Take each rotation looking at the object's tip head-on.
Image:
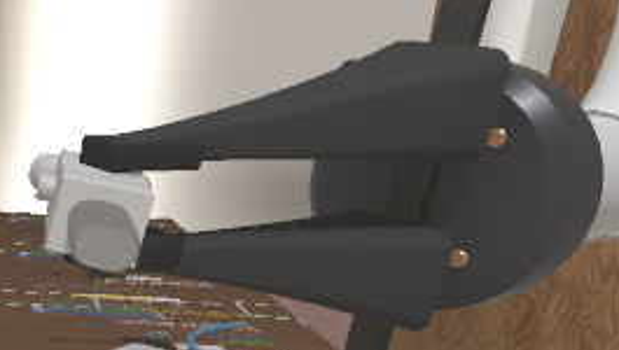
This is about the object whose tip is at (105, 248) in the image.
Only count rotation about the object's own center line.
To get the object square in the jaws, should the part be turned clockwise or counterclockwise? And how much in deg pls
5 deg counterclockwise
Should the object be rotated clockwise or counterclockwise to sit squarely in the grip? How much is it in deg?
5 deg counterclockwise
